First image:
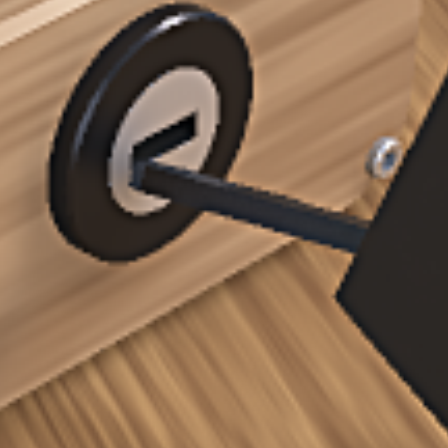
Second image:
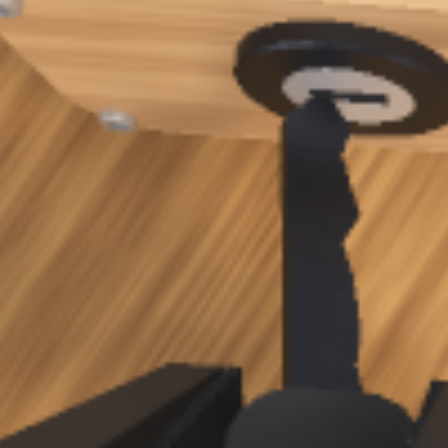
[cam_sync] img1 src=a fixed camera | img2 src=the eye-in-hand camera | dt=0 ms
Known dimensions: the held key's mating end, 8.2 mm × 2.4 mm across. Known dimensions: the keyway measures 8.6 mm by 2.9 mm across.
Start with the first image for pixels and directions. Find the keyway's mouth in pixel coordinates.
(164, 141)
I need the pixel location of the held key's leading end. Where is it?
(139, 173)
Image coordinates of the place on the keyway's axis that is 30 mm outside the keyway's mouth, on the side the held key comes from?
(425, 277)
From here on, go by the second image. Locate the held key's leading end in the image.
(319, 104)
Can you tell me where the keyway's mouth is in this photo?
(349, 96)
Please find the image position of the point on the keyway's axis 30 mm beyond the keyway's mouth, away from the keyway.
(324, 365)
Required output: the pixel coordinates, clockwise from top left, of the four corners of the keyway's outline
(307, 88), (386, 94), (390, 104), (312, 99)
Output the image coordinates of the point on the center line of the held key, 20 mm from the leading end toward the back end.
(323, 272)
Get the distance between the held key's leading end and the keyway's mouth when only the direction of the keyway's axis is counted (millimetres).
0.4
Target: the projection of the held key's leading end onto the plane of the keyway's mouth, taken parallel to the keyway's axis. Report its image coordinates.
(319, 100)
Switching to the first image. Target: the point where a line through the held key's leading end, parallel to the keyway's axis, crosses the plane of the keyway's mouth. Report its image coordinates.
(136, 171)
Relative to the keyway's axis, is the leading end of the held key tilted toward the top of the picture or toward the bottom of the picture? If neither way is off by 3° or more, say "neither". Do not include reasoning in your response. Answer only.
down
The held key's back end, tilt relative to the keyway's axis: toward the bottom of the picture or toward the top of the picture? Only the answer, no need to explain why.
up
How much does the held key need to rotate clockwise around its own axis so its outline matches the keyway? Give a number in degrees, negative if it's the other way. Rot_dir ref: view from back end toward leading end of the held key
-28.2
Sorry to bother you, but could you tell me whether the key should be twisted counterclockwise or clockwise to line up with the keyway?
Counterclockwise
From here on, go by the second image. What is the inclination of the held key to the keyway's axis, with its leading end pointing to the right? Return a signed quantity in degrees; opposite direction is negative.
-6.0
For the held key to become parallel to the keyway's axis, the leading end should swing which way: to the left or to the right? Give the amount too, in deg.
6.0° right
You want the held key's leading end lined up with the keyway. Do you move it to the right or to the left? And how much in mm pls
3.1 mm right
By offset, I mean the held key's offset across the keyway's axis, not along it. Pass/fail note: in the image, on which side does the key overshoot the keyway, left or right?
Left
